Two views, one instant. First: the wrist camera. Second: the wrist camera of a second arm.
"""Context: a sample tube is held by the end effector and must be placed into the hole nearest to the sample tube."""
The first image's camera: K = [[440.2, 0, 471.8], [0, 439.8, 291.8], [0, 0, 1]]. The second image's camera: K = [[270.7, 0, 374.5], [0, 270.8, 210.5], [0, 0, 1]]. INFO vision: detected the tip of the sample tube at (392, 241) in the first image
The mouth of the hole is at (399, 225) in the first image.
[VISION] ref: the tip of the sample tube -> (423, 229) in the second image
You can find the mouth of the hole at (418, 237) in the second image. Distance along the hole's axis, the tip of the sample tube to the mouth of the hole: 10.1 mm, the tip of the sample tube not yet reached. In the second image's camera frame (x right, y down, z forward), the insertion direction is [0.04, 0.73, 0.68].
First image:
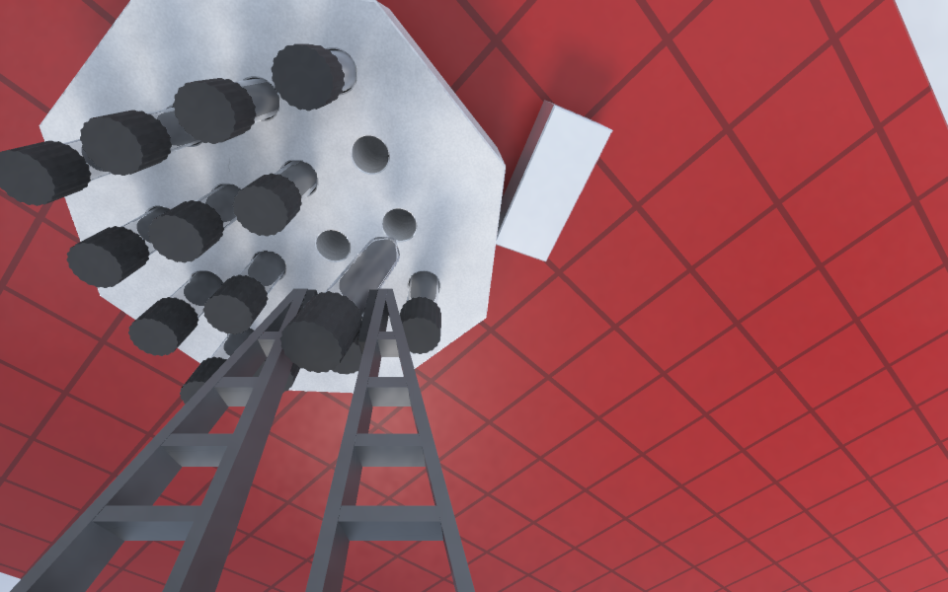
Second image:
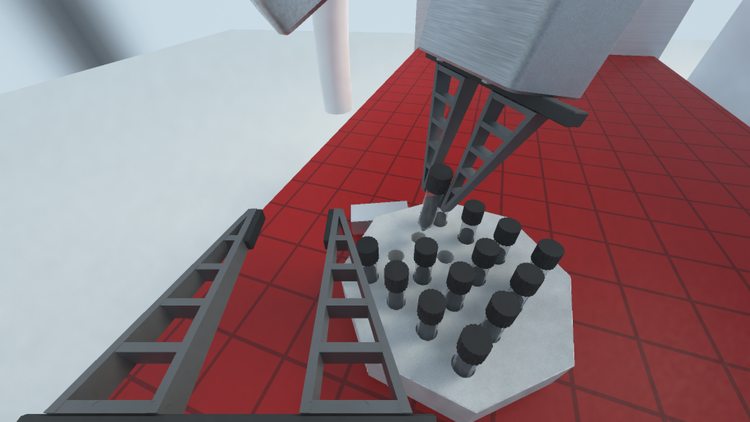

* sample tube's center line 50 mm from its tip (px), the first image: (335, 315)
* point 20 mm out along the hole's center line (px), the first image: (393, 246)
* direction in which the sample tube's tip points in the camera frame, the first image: [0.13, -0.49, 0.86]
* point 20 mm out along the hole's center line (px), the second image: (420, 220)
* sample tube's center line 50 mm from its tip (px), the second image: (436, 186)
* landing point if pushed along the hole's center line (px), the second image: (422, 238)
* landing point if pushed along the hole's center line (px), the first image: (395, 230)
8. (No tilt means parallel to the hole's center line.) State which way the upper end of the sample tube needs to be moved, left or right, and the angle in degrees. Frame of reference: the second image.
Left, 6.3 degrees
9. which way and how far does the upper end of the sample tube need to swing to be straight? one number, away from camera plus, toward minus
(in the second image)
+8.0°
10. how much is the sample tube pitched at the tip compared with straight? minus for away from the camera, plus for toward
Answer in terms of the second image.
-8.0°
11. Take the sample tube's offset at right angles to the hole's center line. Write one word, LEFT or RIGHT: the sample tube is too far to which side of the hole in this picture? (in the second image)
RIGHT
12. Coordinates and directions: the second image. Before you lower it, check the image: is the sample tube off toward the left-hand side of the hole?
No
